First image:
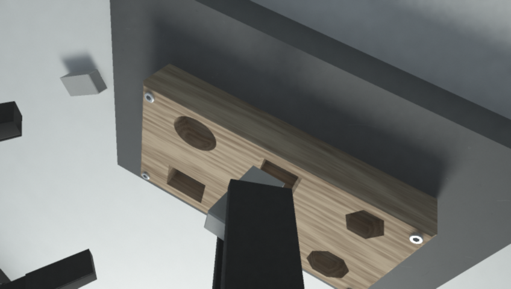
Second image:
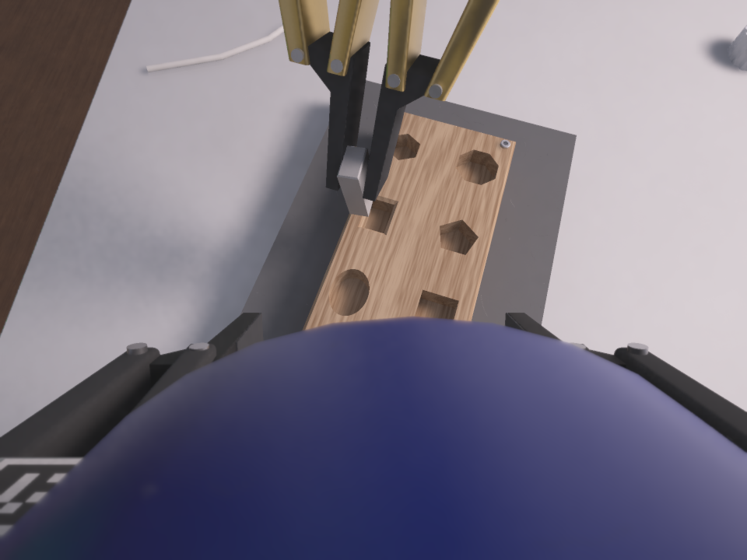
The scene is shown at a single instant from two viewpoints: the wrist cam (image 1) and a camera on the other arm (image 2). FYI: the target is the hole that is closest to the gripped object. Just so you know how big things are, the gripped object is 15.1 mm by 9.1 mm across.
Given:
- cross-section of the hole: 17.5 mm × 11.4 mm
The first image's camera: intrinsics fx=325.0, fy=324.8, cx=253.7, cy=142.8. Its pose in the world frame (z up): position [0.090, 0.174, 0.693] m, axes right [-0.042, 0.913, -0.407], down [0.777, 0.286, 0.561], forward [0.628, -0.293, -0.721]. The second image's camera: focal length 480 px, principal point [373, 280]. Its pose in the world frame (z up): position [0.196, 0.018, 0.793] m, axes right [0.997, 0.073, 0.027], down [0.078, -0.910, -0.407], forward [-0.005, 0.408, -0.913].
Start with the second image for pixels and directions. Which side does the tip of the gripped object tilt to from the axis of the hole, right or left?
Right

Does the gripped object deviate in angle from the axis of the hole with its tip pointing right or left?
Right

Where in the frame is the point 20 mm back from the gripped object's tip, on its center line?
[357, 179]

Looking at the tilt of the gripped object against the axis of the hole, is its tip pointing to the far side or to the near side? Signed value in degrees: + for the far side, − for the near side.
5

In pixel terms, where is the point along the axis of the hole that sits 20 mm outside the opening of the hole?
[379, 190]

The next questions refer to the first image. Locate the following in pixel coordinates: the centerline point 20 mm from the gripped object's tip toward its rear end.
[242, 208]

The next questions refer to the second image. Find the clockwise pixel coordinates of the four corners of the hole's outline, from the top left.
[372, 196], [394, 202], [384, 231], [361, 225]

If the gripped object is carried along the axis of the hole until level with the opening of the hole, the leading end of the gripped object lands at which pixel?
[363, 214]

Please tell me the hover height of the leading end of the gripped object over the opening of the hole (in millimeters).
11.1

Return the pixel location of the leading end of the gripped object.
[363, 201]

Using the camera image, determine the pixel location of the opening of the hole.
[378, 214]

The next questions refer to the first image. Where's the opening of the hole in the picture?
[276, 177]

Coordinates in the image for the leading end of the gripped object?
[266, 181]

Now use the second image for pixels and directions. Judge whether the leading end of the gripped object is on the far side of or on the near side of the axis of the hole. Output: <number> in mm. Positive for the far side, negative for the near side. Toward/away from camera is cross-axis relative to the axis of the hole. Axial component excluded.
-0.5

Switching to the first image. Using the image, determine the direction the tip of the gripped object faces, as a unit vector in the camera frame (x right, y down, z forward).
[0.47, -0.42, 0.77]

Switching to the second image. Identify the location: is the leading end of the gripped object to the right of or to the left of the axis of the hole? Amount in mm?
7.5 mm left

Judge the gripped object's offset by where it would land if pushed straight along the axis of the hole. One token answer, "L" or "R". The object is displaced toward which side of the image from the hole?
L

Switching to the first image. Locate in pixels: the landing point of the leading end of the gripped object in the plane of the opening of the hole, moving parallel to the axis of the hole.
[275, 165]

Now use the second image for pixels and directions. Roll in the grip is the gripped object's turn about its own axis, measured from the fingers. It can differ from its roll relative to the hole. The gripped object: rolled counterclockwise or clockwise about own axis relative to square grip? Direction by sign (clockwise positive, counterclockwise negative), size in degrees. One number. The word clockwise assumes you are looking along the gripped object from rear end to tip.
-4

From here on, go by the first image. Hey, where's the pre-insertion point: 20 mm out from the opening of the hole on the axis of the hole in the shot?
[259, 208]

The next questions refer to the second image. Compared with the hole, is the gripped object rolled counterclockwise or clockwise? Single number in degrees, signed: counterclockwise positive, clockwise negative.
4

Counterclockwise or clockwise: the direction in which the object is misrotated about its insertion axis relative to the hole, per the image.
counterclockwise

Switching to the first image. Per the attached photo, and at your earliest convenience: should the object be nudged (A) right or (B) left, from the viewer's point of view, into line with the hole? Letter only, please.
A
